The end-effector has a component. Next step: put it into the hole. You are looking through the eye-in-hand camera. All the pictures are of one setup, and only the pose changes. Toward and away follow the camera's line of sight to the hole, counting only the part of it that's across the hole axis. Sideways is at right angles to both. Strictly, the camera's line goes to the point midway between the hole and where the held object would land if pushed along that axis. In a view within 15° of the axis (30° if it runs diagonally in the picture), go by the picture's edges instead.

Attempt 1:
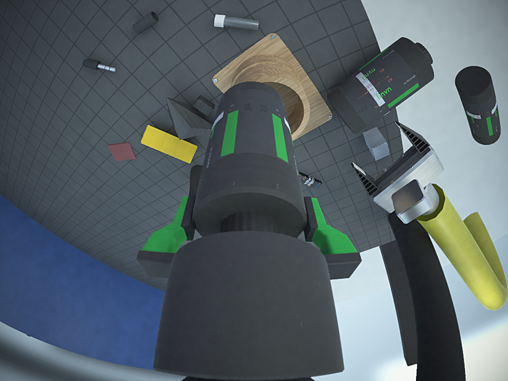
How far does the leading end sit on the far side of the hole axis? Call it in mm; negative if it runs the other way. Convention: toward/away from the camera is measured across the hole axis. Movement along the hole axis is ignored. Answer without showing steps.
-9.1
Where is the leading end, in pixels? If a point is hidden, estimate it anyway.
(251, 111)
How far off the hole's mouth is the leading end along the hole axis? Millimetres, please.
8.6 mm

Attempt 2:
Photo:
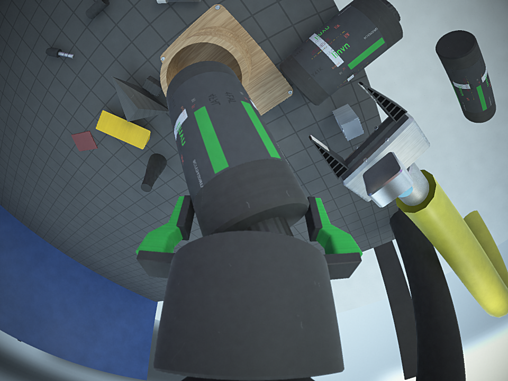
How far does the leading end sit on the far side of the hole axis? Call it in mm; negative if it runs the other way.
4.7
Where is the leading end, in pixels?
(202, 91)
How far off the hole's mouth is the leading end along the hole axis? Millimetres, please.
Can't tell exactly from this far: about 2 to 25 mm. A closer look would settle it.

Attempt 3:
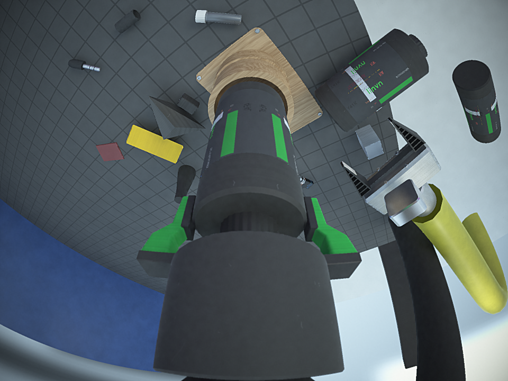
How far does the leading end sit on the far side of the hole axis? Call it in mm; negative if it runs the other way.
0.0
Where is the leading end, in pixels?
(250, 111)
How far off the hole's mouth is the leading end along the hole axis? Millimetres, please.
0.2 mm

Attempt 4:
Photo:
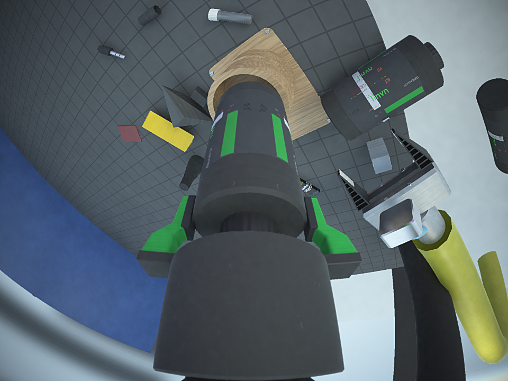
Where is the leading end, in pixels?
(250, 111)
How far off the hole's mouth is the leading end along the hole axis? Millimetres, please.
6.5 mm

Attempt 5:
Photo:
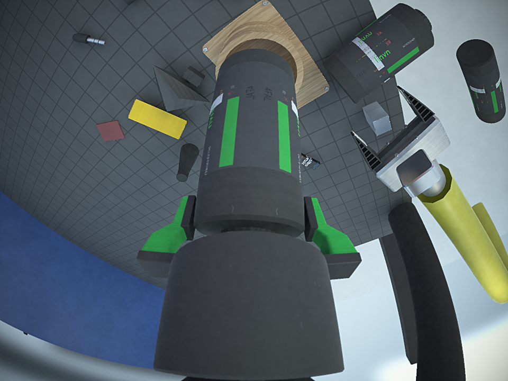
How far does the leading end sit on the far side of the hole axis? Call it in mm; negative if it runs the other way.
-4.5
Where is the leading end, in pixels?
(255, 78)
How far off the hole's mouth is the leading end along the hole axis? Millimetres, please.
Can't tell exactly from this far: about 8 to 32 mm. A closer look would settle it.

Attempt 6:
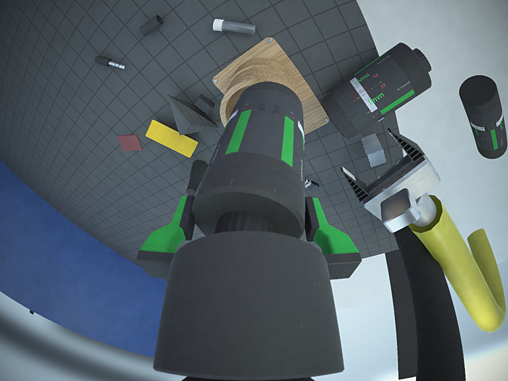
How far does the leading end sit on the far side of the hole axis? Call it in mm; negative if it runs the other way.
-16.7
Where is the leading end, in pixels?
(269, 111)
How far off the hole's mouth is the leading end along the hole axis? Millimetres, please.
18.5 mm
